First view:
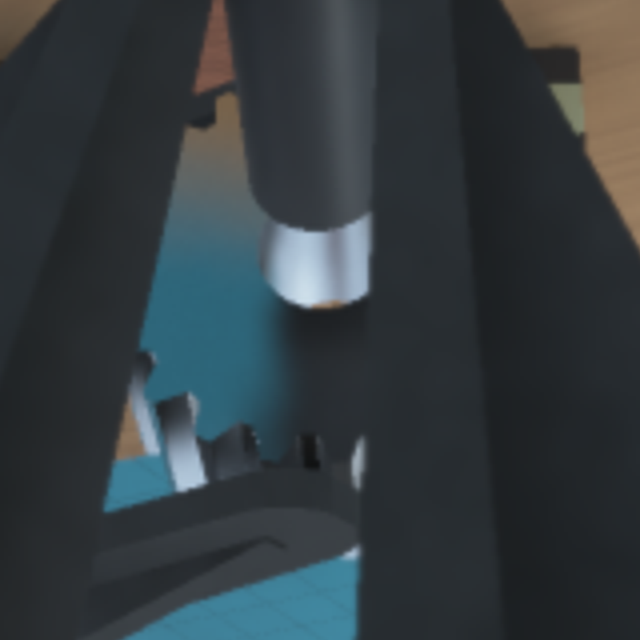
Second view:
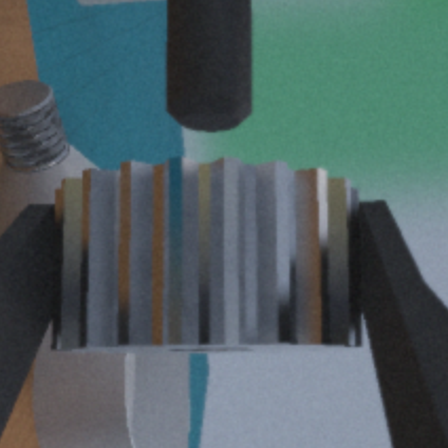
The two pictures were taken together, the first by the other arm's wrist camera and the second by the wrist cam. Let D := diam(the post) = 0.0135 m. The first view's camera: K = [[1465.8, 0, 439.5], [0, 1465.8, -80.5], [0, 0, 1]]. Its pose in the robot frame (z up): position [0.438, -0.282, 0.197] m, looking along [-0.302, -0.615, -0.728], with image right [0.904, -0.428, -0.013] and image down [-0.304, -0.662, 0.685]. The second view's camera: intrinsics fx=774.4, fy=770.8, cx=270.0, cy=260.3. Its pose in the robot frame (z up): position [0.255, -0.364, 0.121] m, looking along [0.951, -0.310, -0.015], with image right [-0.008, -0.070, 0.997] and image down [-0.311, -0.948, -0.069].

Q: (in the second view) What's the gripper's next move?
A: It's lined up and straight, so slide it straight on.
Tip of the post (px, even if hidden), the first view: (319,182)
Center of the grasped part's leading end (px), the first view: (324,247)
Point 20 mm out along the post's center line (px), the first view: (327,287)
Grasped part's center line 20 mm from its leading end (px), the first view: (331,341)
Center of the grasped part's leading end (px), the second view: (209,197)
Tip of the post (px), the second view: (209,122)
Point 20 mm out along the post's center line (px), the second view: (209,249)
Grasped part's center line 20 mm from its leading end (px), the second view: (209,327)
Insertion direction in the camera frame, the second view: [-0.01, -0.99, 0.14]
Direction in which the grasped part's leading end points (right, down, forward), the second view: [-0.01, -0.99, 0.14]
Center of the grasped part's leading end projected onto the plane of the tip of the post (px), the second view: (209,122)
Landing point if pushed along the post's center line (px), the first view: (319,181)

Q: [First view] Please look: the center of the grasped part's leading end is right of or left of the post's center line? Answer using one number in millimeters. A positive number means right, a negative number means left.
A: 0.0
